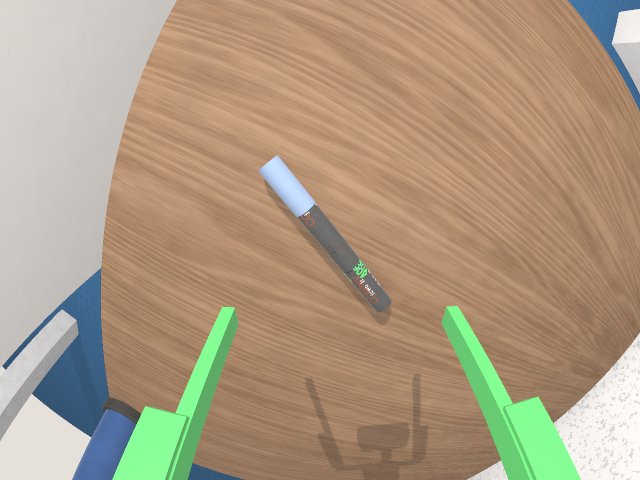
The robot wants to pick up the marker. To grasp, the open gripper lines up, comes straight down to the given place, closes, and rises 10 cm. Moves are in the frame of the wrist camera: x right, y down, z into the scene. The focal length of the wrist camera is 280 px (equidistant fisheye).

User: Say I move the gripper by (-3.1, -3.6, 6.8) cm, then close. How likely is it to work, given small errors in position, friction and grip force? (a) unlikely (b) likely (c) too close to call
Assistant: c
